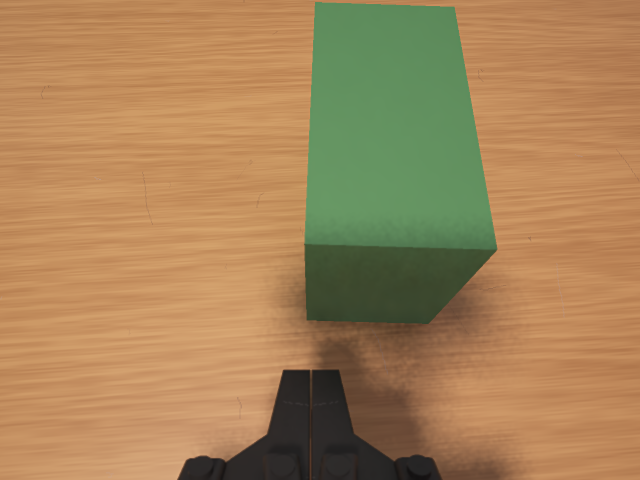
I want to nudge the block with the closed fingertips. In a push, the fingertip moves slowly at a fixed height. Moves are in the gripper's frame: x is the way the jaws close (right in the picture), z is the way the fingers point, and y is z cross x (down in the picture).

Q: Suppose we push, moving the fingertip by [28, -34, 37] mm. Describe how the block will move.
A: It slides, and turns counterclockwise by about 5° (seen from above).

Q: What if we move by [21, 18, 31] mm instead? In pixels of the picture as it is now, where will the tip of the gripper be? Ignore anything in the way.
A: [373, 365]
